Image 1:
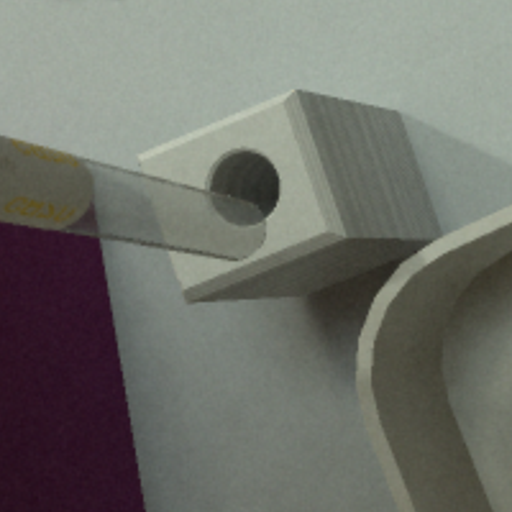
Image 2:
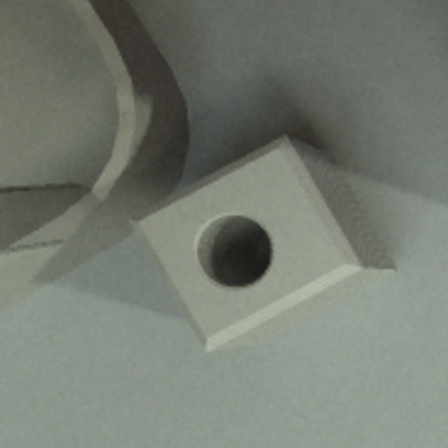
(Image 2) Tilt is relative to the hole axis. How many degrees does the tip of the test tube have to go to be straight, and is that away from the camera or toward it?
3°, away from the camera
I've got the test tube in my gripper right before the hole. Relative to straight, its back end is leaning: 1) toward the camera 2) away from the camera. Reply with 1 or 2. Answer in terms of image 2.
2
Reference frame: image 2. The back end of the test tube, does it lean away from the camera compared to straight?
Yes
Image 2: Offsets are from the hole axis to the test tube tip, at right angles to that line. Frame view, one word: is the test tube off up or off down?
up
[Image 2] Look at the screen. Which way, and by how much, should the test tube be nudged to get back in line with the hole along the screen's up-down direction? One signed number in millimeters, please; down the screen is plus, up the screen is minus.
+3 mm
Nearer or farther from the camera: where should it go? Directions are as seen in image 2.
nearer
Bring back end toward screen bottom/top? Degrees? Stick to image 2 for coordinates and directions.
Toward screen top, 7°
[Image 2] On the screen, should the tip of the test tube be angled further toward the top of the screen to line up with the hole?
No
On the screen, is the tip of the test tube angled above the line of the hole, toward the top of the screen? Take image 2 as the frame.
Yes
